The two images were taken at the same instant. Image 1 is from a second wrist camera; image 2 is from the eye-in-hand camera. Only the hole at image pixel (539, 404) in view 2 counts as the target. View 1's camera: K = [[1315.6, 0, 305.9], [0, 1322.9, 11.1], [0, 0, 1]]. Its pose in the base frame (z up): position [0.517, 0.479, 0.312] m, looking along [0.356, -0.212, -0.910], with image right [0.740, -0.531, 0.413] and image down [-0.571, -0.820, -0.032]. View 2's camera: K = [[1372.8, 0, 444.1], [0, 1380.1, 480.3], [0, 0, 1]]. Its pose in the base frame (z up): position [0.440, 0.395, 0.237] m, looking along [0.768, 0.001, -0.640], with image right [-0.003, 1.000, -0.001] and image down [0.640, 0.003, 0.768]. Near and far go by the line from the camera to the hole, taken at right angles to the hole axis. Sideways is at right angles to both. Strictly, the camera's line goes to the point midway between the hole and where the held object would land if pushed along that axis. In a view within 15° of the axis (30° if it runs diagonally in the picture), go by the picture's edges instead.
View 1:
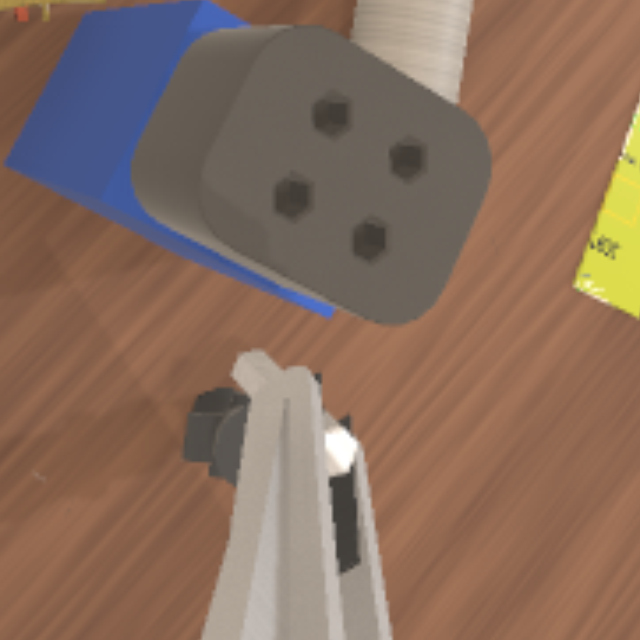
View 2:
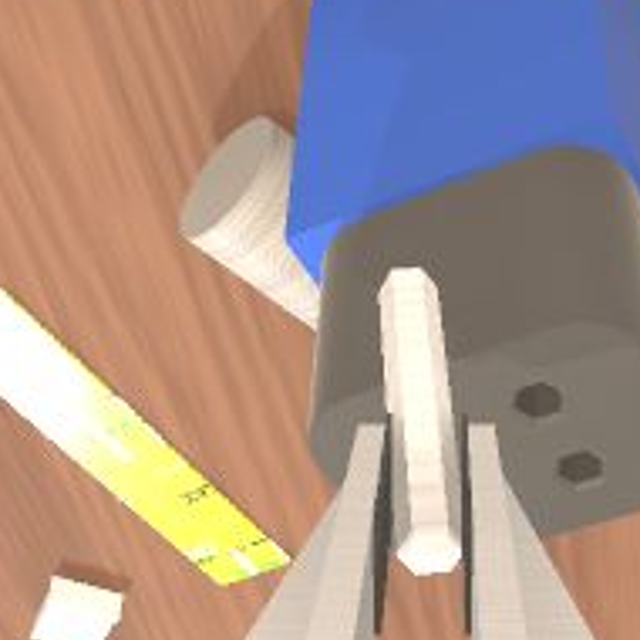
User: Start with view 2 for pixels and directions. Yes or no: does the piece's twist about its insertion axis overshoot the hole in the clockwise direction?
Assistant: Yes

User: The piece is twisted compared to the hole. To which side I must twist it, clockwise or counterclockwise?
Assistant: Counterclockwise
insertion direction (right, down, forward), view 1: [-0.41, 0.03, 0.91]

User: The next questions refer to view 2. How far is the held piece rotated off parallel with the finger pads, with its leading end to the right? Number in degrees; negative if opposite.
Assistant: -4.2
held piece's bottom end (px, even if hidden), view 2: [407, 288]
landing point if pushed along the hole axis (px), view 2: [408, 278]
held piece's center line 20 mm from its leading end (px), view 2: [417, 392]
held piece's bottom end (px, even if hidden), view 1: [252, 369]

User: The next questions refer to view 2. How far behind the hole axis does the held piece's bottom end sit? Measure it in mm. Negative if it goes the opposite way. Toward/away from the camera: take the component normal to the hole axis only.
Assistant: -23

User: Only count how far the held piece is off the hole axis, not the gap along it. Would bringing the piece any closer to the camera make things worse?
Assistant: Yes
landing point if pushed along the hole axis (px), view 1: [248, 367]
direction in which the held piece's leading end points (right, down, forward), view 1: [-0.27, 0.02, 0.96]
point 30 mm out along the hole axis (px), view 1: [376, 217]
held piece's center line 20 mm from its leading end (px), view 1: [283, 402]

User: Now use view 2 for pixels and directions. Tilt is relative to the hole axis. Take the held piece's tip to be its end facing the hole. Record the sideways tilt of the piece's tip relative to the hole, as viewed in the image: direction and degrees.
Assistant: Left, 4.5°

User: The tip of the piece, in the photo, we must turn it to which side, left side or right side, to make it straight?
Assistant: right

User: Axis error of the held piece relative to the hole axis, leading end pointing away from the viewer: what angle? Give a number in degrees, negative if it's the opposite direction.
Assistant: 7.2

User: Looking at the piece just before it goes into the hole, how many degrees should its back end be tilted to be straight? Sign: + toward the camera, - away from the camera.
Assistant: -7.2°
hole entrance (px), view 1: [293, 197]
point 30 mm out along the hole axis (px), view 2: [550, 587]

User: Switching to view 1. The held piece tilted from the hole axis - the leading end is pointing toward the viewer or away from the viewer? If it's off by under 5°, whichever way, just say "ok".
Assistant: away

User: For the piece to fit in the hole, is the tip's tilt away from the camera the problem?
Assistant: Yes
